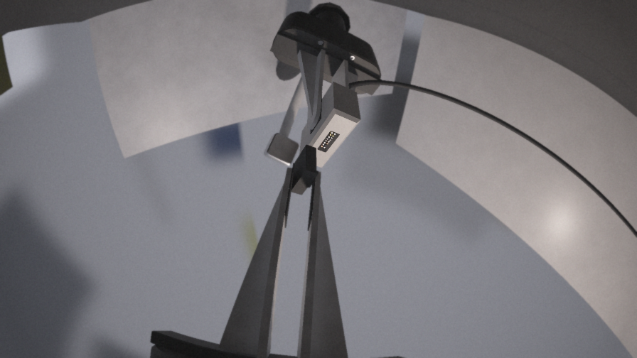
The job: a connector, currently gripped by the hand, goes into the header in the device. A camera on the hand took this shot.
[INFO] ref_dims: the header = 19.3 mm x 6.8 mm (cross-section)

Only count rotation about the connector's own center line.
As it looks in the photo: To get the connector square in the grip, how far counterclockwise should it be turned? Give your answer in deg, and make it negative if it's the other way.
19.9
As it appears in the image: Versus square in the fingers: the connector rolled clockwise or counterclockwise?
Clockwise
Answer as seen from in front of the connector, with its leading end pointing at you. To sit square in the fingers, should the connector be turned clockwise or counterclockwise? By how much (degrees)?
Clockwise, 19.9°
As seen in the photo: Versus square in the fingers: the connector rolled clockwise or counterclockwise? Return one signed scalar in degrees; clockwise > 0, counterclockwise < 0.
19.9
